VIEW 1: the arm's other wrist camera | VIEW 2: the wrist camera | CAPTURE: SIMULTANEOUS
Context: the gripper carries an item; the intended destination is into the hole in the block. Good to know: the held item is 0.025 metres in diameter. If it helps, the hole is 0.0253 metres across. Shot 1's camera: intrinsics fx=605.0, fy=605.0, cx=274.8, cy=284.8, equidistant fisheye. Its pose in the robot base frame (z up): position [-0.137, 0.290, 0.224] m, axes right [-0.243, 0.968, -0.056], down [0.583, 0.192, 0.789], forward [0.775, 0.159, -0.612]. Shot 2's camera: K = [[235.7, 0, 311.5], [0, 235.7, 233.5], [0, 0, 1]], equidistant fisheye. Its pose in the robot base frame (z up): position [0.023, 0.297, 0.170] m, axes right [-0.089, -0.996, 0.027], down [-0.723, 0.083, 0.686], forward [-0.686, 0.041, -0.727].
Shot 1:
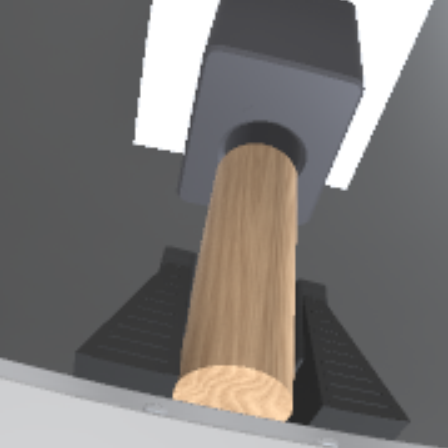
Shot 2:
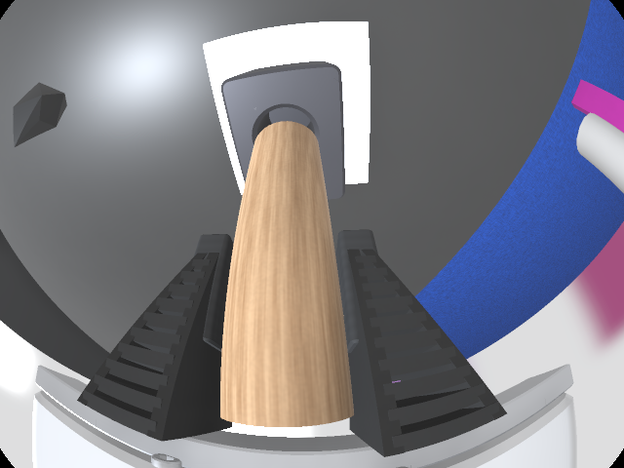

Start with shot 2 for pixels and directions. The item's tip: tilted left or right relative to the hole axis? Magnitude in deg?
left, 4.0°
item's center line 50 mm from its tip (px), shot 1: (244, 290)
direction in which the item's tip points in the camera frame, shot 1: [0.04, -0.68, 0.73]
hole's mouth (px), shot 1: (261, 155)
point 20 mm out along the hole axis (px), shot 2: (281, 155)
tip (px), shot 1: (256, 178)
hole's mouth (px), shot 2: (285, 136)
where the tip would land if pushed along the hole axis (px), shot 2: (288, 138)
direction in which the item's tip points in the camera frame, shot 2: [-0.06, -0.79, 0.61]
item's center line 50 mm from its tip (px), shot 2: (283, 265)
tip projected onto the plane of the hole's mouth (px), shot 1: (259, 152)
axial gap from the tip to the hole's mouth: 12.9 mm

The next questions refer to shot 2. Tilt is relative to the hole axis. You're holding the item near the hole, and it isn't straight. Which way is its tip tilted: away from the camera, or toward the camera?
toward
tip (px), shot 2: (286, 150)
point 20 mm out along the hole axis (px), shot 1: (257, 198)

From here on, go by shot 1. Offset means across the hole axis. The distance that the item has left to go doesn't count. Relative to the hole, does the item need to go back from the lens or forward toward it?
Back from the lens, 1.4 mm.

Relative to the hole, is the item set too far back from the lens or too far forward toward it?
Too far forward toward the lens, 1.4 mm.

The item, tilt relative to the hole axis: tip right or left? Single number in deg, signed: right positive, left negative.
-0.1
